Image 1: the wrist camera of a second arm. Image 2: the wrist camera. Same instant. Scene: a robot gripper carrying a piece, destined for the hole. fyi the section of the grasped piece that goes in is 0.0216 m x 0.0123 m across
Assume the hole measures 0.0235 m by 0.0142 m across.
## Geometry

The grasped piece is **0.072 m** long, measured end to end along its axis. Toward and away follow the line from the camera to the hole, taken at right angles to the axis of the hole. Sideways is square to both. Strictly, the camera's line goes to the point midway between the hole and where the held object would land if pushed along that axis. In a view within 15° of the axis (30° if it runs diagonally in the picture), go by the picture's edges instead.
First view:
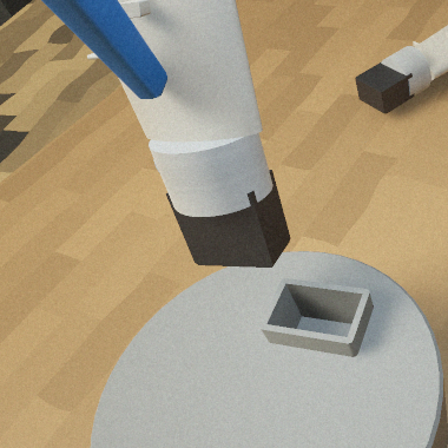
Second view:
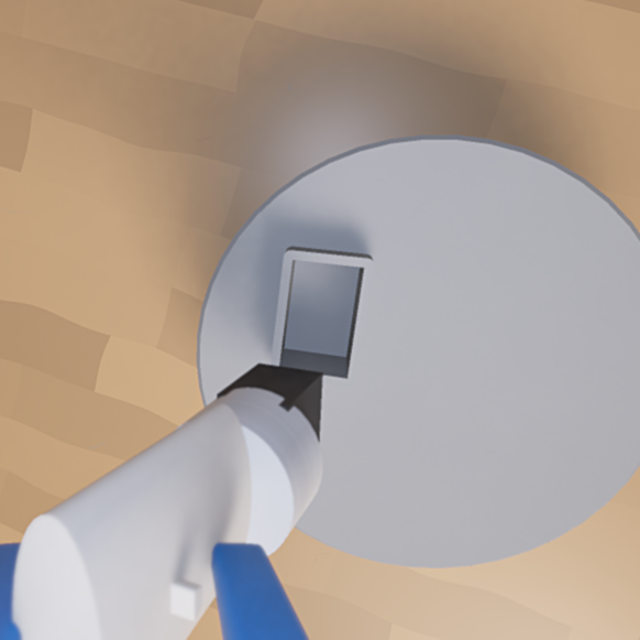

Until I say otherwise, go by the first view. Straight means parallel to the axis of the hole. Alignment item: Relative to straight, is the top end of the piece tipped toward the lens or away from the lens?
The top end is tipped 13.3° away from the lens.
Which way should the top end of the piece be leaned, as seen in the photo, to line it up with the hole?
Left
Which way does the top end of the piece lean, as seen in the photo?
Right
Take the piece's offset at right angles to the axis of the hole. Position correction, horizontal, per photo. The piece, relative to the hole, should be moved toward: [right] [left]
Right
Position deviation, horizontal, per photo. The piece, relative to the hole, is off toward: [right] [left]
Left
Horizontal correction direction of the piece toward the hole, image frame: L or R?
R
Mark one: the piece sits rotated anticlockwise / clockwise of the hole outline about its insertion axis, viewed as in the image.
anticlockwise
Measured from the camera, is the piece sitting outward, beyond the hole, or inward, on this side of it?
Outward
